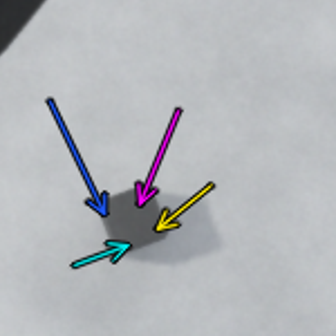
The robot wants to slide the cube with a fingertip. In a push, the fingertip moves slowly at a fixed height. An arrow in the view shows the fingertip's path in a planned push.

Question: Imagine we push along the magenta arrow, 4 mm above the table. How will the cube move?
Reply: It slides along with almost no turn.
